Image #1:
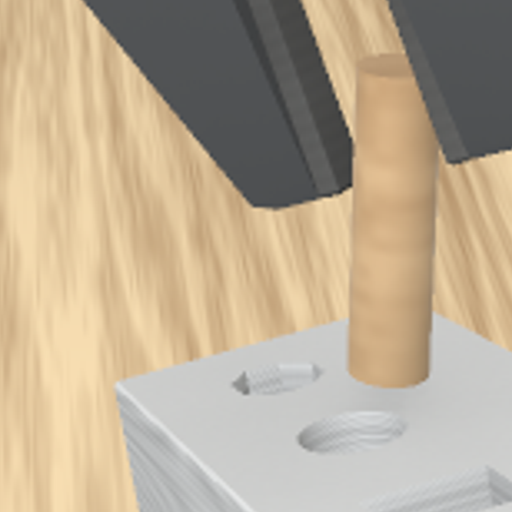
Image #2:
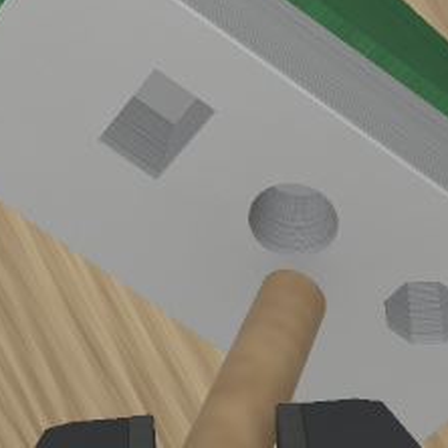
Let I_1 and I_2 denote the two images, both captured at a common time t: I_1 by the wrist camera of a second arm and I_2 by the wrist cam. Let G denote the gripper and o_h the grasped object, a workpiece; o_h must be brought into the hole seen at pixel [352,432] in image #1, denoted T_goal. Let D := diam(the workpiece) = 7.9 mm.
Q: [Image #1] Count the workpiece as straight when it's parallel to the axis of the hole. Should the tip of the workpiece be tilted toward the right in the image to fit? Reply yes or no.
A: yes
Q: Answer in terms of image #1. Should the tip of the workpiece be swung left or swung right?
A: It should be swung right.
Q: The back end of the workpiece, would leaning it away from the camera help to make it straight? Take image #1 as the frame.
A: Yes
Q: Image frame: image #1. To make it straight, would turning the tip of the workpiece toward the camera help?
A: Yes
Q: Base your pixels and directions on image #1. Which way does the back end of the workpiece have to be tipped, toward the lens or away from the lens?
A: Away from the lens
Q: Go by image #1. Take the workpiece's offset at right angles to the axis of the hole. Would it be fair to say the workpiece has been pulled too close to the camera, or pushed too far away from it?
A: pushed
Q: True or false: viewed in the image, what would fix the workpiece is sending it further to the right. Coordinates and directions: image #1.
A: False
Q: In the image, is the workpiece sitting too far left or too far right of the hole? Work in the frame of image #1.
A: Right
